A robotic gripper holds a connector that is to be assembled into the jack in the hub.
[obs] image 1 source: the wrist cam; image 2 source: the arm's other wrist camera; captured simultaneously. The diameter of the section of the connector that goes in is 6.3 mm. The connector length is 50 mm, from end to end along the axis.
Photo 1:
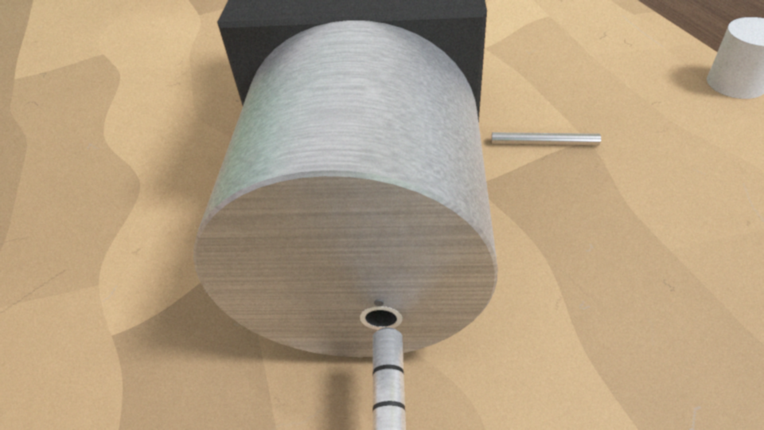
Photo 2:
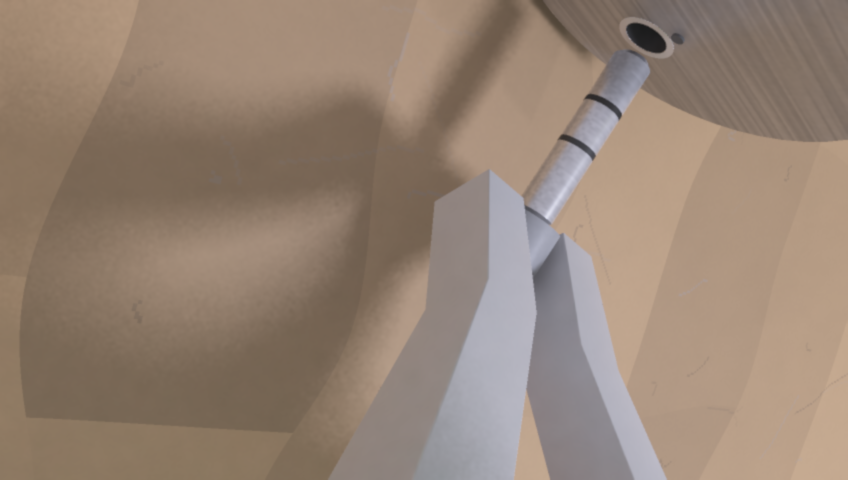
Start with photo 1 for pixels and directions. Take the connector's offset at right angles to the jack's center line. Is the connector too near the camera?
No
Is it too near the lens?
No
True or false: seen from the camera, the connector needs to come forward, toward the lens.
True
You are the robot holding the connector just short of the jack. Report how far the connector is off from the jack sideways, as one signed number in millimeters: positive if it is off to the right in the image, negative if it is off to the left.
+1.5 mm
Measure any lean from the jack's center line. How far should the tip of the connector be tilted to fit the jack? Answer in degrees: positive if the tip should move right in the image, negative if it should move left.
+3°
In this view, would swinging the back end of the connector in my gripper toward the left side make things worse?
No
